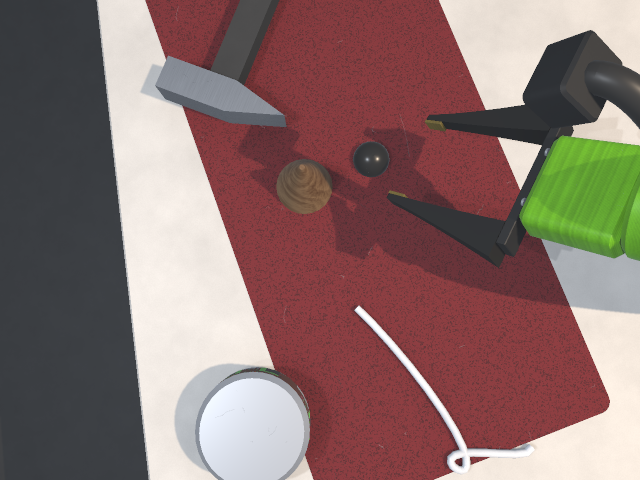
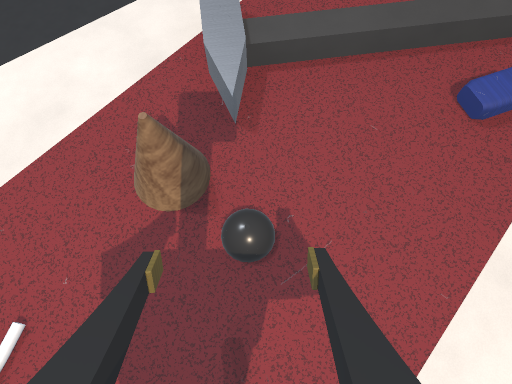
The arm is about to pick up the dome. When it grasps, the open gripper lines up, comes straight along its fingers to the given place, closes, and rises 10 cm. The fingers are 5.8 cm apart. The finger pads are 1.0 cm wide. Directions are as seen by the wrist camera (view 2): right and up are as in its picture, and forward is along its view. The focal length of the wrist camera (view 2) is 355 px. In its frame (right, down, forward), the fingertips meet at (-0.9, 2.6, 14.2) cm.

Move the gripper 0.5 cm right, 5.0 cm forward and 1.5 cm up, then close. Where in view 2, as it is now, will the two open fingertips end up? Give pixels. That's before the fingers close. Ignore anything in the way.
(195, 214) and (302, 212)

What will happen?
It slips out as the fingers close.
